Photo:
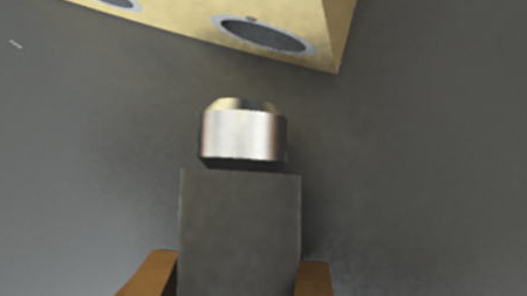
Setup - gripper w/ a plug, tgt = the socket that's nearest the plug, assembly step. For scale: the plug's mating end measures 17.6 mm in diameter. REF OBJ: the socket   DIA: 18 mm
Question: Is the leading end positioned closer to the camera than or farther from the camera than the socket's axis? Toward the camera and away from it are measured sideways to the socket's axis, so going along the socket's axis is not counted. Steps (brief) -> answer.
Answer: Leading end at (244, 104), socket at (263, 36)
Gap along the axis ≈ 13.7 mm
Pushed straight in, it lands at (263, 40)
Its miss has a component of 4.2 px farther from the camera
Scale that way ≈ 1.07 px/mm
Offset = 4.2 / 1.07 = 3.9 mm
Answer: farther

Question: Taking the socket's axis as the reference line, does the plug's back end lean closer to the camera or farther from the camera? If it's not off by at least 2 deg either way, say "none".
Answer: closer

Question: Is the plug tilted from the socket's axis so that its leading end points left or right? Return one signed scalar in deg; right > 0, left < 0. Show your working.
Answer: Leading end at (244, 104)
30 mm back along its center line: (238, 253)
If it were straight, that would be at (204, 246)
The difference has a component of 34.5 px right
At about 5.17 px/mm, that's 34.5 / 5.17 = 6.7 mm
Its back end leans asin(6.7 / 30) = 13° that way, so its leading end points left
Answer: -13
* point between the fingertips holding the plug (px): (240, 265)
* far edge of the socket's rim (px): (260, 45)
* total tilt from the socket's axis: 14 deg
